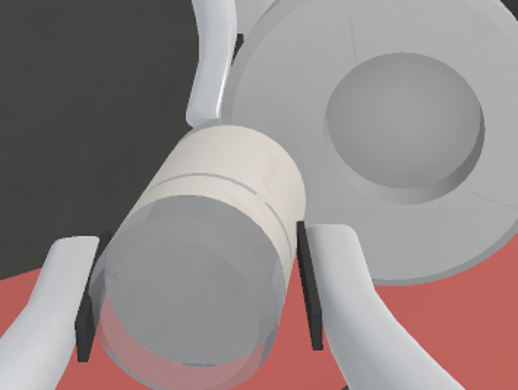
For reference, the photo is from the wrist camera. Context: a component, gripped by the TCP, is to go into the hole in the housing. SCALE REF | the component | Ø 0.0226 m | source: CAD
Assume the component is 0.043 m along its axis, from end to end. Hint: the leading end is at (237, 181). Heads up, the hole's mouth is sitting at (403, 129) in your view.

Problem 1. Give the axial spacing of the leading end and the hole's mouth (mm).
11.0

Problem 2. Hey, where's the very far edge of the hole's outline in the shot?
(385, 202)

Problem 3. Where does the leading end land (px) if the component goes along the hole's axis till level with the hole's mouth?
(248, 158)

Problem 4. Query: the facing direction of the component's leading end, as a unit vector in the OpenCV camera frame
[0.16, -0.19, 0.97]

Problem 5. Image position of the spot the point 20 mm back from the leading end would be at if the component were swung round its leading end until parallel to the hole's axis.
(214, 234)

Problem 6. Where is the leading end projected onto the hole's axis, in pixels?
(403, 152)

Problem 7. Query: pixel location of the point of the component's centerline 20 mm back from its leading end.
(214, 234)

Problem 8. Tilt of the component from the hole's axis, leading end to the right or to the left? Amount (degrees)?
0°

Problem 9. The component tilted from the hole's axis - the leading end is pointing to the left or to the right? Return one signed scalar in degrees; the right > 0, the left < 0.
0

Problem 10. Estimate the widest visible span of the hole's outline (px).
161

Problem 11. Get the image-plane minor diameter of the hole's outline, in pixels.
151

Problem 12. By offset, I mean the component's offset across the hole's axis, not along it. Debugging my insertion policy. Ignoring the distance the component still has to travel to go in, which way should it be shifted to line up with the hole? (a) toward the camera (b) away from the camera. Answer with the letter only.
a

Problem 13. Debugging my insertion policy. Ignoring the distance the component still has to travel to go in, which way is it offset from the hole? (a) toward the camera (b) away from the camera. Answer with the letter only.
b
